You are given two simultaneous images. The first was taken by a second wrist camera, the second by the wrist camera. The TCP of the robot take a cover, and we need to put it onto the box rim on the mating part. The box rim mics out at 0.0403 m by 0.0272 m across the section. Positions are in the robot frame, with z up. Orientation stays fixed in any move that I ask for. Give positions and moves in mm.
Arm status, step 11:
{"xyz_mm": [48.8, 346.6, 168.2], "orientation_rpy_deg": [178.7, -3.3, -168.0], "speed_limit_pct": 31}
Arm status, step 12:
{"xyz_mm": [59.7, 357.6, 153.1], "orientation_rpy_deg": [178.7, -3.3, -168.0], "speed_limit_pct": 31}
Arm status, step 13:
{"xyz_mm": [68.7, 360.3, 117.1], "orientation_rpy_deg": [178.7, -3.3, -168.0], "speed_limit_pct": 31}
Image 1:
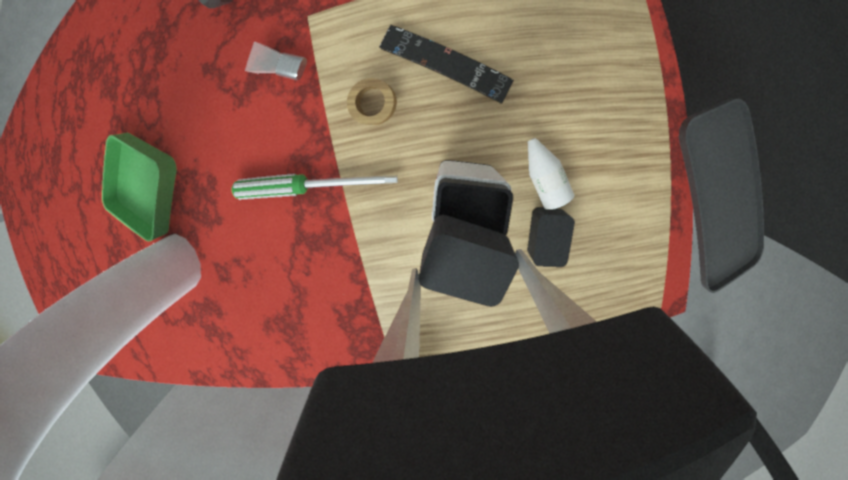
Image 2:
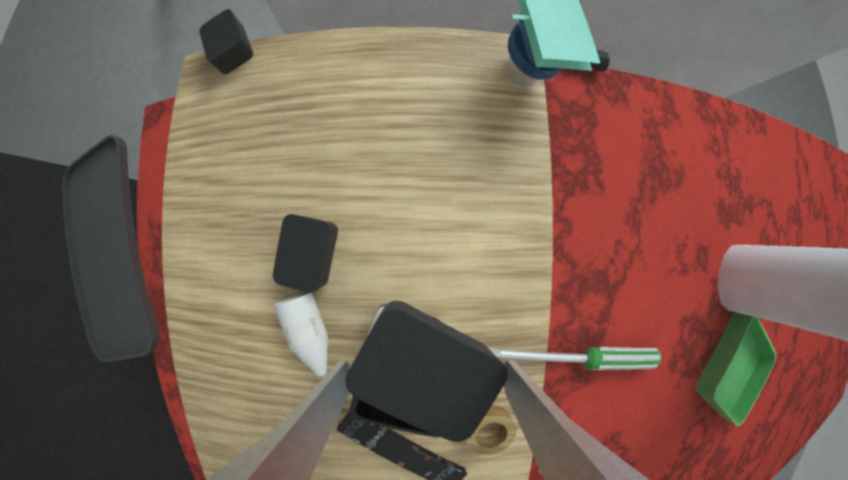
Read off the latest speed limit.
31%
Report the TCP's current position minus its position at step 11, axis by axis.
[19.9, 13.7, -51.1]
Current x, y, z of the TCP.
[68.7, 360.3, 117.1]
